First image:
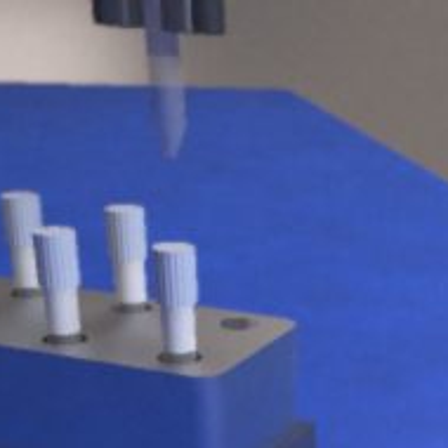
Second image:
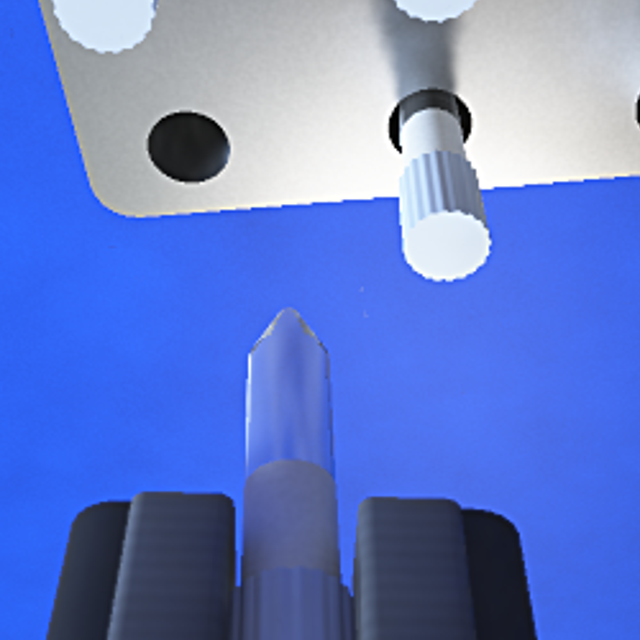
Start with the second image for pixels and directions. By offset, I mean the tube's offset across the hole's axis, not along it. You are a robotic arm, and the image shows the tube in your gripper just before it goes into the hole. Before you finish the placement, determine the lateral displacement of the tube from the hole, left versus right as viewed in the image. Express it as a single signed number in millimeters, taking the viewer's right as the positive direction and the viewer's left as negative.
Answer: +14.6 mm

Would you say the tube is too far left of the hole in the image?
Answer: No

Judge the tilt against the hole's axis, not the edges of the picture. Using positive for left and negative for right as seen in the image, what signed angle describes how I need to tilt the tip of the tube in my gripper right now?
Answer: -2°

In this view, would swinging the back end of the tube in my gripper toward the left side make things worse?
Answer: No

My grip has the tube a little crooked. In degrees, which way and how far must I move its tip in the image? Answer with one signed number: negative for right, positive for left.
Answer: -2°

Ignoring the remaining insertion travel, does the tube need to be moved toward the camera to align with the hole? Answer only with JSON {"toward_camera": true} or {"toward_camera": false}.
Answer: {"toward_camera": false}
